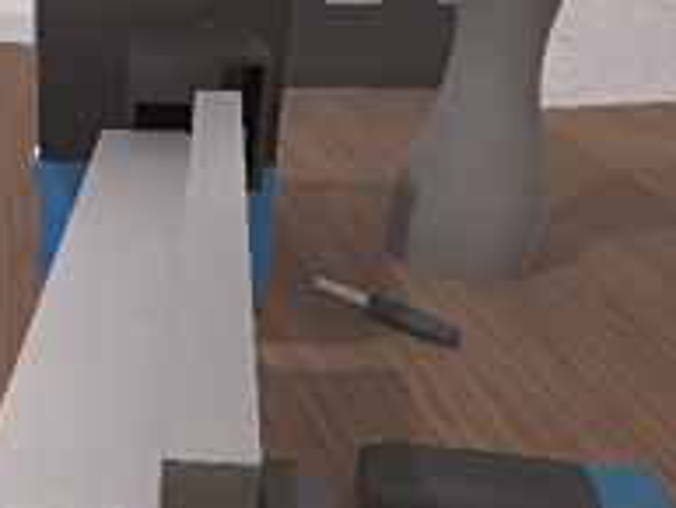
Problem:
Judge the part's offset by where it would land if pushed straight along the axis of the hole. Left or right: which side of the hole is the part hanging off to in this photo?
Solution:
left
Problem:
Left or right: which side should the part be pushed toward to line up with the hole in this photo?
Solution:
right
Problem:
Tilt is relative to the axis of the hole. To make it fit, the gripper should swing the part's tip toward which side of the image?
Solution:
Left
